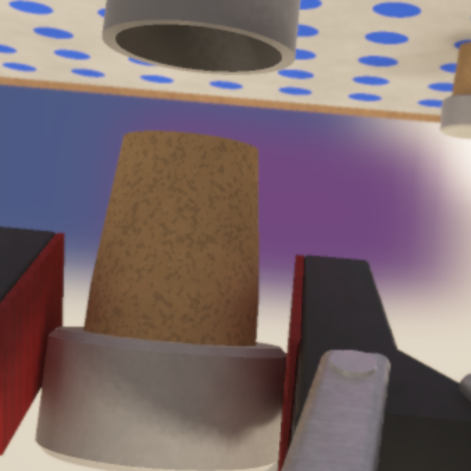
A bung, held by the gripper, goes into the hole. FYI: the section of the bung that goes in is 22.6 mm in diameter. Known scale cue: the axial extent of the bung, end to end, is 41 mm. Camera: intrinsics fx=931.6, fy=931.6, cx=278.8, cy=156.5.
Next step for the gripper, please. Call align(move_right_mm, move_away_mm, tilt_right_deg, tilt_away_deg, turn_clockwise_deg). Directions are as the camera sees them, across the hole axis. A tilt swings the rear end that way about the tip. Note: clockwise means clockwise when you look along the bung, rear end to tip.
align(-0.3, 0.1, 0, 0, 0)

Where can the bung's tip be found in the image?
(191, 144)

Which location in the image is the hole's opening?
(199, 50)

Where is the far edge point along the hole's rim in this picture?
(197, 69)

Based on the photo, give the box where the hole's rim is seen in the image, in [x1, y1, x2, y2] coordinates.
[115, 24, 282, 71]

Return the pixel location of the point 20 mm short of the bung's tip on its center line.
(175, 290)

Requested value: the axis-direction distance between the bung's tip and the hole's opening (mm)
13.4

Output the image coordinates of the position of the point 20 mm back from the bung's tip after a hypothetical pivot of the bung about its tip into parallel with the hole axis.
(175, 290)

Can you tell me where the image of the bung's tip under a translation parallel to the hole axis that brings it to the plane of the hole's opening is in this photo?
(201, 50)
